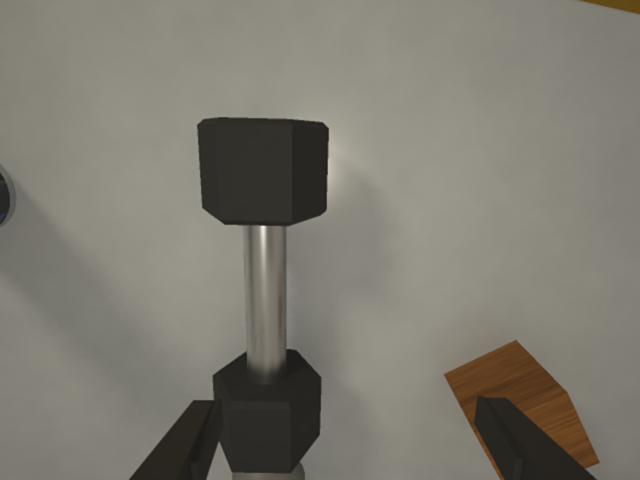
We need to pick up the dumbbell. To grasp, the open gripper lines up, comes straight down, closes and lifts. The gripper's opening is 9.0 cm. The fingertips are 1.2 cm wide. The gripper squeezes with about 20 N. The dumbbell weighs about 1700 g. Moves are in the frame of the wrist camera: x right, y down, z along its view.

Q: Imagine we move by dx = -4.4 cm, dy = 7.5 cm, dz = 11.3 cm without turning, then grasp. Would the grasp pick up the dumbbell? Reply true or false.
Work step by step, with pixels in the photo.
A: Open fingertips: (200, 446) and (336, 445)
Their height above the table: 3.0 cm
Way in: clear.
The fingers overlap it by 2.6 cm from their tips.
They only catch its edge, so the first finger pushes it aside.
Answer: false

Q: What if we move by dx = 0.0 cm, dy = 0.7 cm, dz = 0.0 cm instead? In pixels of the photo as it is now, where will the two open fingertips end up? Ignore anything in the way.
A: (223, 432) and (475, 429)

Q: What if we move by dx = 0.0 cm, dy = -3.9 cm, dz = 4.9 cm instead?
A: (249, 285) and (433, 283)

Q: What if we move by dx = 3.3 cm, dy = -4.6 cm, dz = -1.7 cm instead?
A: (313, 290) and (603, 288)

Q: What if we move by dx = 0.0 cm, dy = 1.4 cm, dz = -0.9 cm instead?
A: (216, 466) and (485, 464)

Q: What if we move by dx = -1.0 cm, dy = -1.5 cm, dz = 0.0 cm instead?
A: (194, 369) and (446, 367)

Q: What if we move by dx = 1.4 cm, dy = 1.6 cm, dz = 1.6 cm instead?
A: (268, 432) and (493, 430)

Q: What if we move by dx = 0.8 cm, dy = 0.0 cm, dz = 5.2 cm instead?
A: (266, 363) and (447, 361)
